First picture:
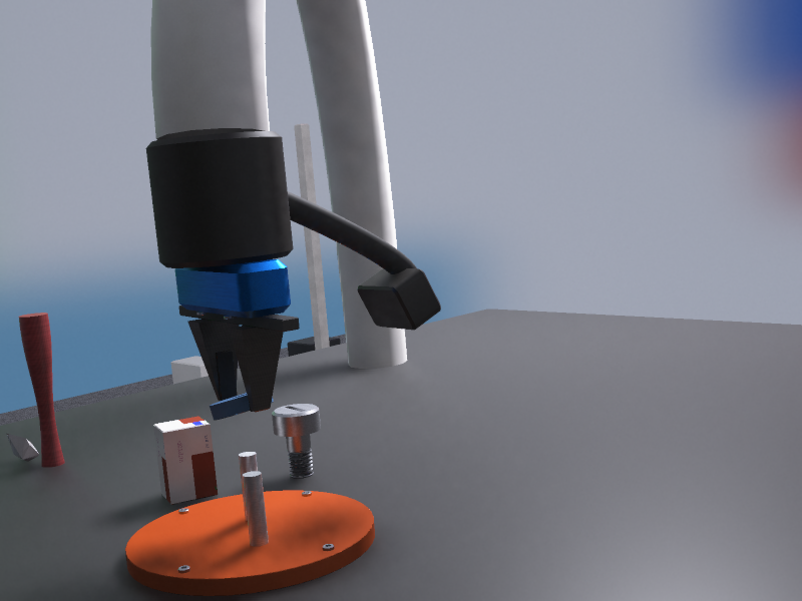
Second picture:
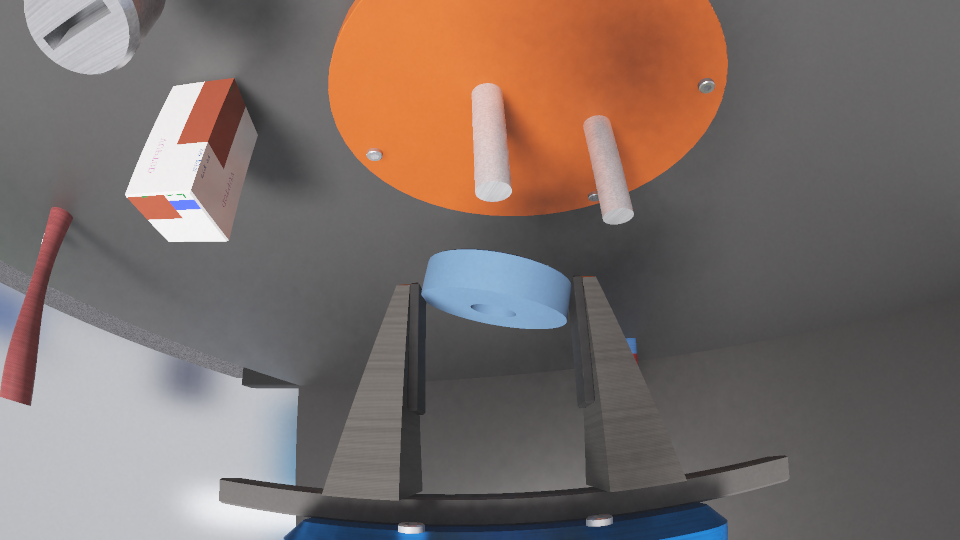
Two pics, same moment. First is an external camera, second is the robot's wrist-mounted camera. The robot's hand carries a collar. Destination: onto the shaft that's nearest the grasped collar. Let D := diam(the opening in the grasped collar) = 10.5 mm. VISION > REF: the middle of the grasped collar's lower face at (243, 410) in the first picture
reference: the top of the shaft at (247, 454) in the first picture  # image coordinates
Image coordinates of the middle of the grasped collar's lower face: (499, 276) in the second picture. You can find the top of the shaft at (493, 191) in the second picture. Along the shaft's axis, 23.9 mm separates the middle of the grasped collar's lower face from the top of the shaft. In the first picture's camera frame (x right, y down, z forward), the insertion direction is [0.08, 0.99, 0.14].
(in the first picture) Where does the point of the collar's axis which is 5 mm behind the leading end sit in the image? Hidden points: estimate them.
(241, 401)
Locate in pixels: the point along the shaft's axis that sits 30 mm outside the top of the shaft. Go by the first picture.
(241, 400)
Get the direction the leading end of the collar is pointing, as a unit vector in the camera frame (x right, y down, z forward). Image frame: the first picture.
[0.29, 0.96, 0.00]
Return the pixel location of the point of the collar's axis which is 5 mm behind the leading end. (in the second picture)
(495, 297)
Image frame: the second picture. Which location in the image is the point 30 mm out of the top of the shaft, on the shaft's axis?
(500, 302)
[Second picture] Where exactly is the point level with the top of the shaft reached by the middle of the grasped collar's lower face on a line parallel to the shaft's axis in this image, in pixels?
(494, 190)
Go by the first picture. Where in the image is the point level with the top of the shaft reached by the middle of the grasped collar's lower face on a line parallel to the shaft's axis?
(248, 453)
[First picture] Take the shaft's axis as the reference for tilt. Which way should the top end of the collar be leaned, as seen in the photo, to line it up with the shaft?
Right
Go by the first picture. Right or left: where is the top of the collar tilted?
left
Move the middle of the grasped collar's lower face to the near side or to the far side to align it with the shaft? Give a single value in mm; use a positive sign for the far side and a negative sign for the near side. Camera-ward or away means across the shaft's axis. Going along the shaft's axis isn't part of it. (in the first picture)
-0.1
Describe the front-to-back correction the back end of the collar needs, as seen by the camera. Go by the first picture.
Leaning toward the camera
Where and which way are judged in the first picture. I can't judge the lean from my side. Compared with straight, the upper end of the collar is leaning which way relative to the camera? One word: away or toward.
away
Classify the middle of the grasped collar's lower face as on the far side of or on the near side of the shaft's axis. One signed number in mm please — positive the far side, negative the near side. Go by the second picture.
-0.6
